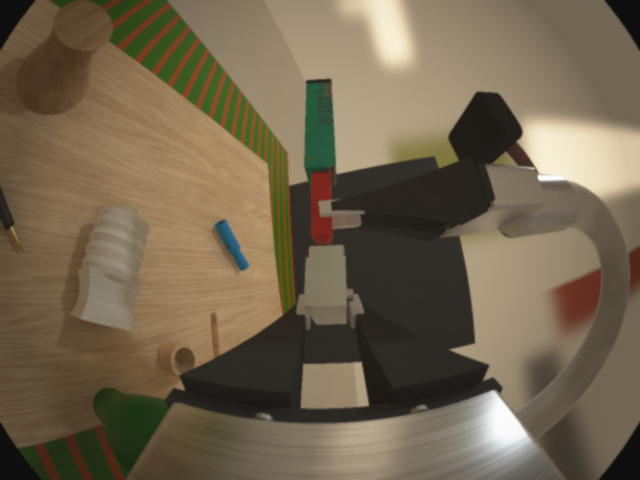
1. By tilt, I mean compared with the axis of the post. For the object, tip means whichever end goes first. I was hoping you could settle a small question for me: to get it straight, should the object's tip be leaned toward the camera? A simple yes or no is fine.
Yes

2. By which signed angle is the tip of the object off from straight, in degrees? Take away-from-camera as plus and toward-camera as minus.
+20°

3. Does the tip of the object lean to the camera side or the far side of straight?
It leans to the far side, by 20°.

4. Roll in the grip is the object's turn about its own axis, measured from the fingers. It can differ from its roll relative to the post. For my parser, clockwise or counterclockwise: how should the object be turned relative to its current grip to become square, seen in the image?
clockwise

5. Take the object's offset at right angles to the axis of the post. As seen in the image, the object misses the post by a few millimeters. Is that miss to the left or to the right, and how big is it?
To the right, 3 mm
